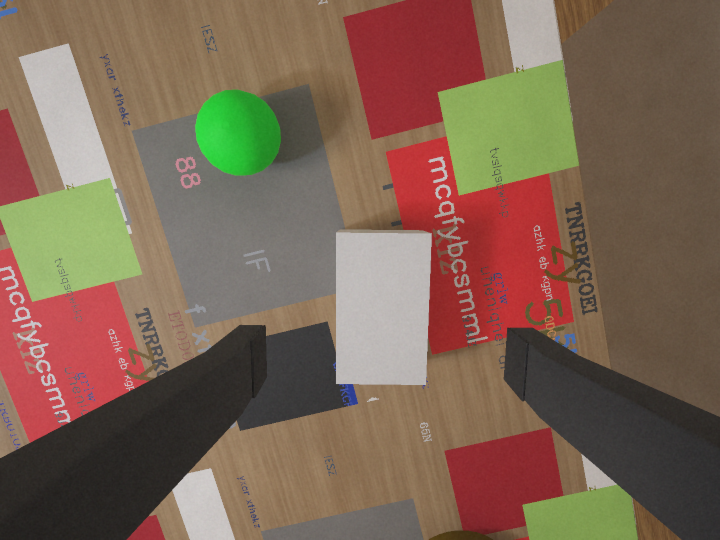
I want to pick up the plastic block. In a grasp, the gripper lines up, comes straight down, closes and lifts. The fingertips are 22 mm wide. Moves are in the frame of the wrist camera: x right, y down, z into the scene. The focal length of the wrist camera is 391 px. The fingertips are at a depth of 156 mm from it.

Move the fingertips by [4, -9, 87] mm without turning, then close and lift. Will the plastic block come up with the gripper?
No

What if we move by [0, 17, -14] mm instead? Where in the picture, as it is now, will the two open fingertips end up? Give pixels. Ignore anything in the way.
[257, 404] and [519, 407]

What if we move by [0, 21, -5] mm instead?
[263, 407] and [509, 410]
